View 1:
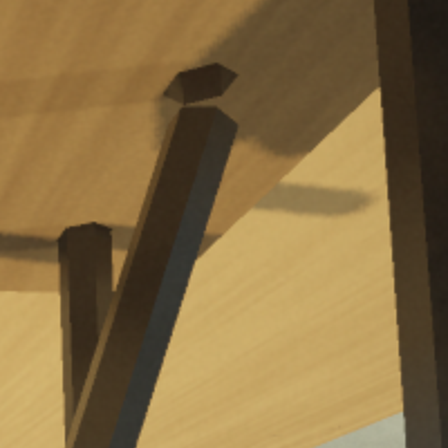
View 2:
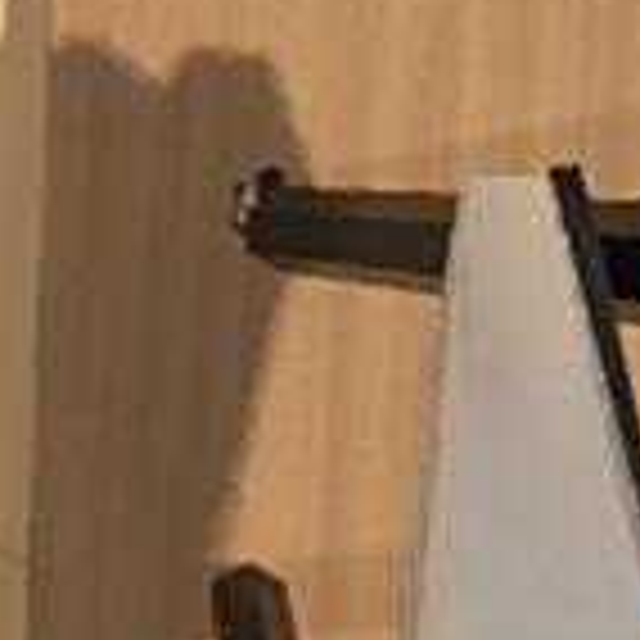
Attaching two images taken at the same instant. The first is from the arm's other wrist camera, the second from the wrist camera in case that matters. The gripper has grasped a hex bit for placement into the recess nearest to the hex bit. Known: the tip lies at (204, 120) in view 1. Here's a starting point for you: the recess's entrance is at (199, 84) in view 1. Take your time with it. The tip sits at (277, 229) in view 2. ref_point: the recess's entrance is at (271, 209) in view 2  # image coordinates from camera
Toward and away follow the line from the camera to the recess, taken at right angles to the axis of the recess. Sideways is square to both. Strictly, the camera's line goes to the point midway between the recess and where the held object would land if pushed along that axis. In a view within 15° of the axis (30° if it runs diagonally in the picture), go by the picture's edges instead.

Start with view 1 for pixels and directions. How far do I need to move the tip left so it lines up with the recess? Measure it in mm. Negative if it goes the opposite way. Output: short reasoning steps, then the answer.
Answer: Tip at (204, 120), recess at (199, 84)
Gap along the axis ≈ 4.1 mm
Pushed straight in, it lands at (202, 78)
Its miss has a component of 2.6 px right
Scale that way ≈ 12.15 px/mm
Offset = 2.6 / 12.15 = 0.2 mm
Final answer: +0.2
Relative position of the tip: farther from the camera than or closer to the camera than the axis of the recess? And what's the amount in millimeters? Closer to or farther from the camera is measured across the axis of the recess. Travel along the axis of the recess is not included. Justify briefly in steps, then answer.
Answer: Tip at (204, 120), recess at (199, 84)
Gap along the axis ≈ 4.1 mm
Pushed straight in, it lands at (202, 78)
Its miss has a component of 5.2 px closer to the camera
Scale that way ≈ 6.02 px/mm
Offset = 5.2 / 6.02 = 0.9 mm
Final answer: closer, 0.9 mm
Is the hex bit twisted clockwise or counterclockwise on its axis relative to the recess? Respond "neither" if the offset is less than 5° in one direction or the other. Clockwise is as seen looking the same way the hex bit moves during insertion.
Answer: neither
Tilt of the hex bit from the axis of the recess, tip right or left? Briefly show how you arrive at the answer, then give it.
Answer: Tip at (204, 120)
20 mm back along its center line: (137, 329)
If it were straight, that would be at (215, 333)
The difference has a component of 77.7 px left
At about 12.14 px/mm, that's 77.7 / 12.14 = 6.4 mm
Its tail end leans asin(6.4 / 20) = 19° that way, so its tip points right
Final answer: right
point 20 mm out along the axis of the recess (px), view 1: (210, 293)
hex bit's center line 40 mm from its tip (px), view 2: (569, 256)
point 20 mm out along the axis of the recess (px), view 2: (294, 249)
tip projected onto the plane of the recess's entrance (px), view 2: (273, 221)
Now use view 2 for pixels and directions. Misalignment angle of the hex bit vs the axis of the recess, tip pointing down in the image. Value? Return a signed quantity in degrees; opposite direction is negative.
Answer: +5
